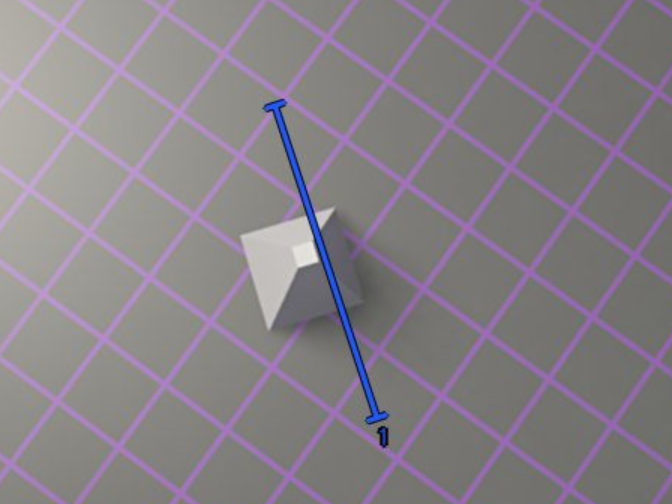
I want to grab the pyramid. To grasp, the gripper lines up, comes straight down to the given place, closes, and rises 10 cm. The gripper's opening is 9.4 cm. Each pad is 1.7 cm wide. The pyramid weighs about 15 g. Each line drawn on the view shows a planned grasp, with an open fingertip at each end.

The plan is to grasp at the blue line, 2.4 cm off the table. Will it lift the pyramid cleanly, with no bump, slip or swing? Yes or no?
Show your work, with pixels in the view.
Open fingertips: (274, 105) and (376, 417)
Way in: clear.
The fingers overlap it by 2.1 cm from their tips.
Width at the pads: 1.6 cm
Once gripped, the pads press on it about 15° from head-on.
Weight: about 15 g
Center of mass: (303, 265), 0.3 cm horizontally from the middle of where it's gripped
The pads can hold that.
Answer: Yes
